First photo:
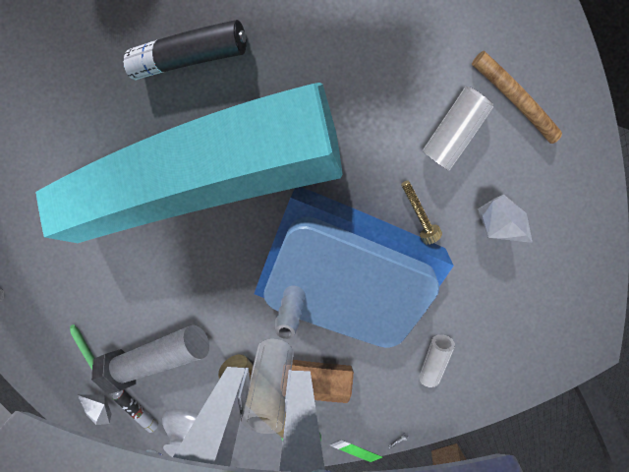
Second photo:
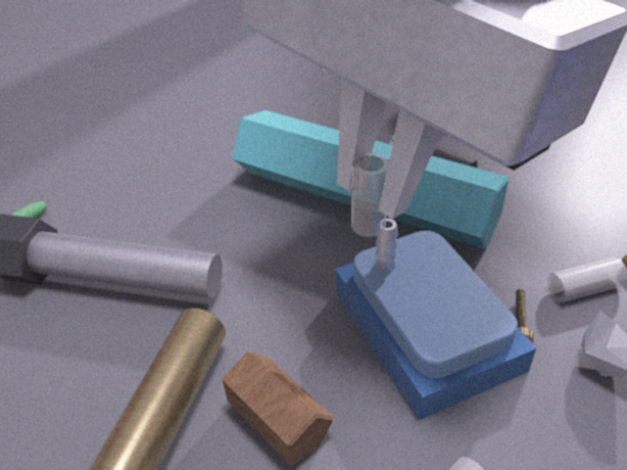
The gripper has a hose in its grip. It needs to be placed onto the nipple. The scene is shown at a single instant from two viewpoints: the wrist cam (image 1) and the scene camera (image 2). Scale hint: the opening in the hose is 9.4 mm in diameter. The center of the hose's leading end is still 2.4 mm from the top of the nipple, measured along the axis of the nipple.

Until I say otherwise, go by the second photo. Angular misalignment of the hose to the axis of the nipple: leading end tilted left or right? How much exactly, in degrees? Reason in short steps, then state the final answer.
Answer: Leading end at (368, 225)
30 mm back along its center line: (370, 166)
If it were straight, that would be at (369, 163)
The difference has a component of 1.0 px right
At about 2.75 px/mm, that's 1.0 / 2.75 = 0.4 mm
Its tail end leans asin(0.4 / 30) = 1° that way, so its leading end points left
Answer: 1 degree left
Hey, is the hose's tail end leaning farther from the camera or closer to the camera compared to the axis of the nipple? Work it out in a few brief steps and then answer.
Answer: If it were straight, the hose would be seen about 49° from end-on
It's seen about 46° from end-on
Its tail end leans 49 - 46 = 3° closer to the camera, so its leading end points farther from the camera
Answer: closer
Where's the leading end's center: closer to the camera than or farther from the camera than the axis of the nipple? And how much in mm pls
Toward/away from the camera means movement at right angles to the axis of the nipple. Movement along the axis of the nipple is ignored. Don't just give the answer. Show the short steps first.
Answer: The second photo: leading end at (368, 225), nipple at (387, 224)
The first photo: leading end at (275, 350), nipple at (285, 332)
Let g be the gap along the axis, d the offset away from the second photo's camera, and s the offset to the right in the second photo
s ≈ -7.6 mm
In the second photo it looks -0.8 mm out along the axis: 0.75 g + 0.66 d + 0.01 s = -0.8
In the first photo it looks 7.6 mm out along the axis: 0.71 g - 0.44 d - 0.55 s = 7.6
Solving: g = 2.4 mm, d = -3.9 mm
Answer: 3.9 mm closer
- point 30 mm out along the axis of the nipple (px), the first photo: (268, 399)
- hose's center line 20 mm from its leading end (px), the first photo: (267, 394)
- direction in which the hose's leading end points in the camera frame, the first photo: [0.06, -0.49, 0.87]
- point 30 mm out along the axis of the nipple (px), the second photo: (390, 163)
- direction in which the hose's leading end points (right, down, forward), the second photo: [0.04, 0.70, 0.71]
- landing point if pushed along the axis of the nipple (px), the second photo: (368, 230)
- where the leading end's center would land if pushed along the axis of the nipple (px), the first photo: (277, 345)
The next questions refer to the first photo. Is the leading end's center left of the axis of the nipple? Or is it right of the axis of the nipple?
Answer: left
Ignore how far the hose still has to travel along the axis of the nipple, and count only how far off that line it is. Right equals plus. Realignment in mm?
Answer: 1.6 mm
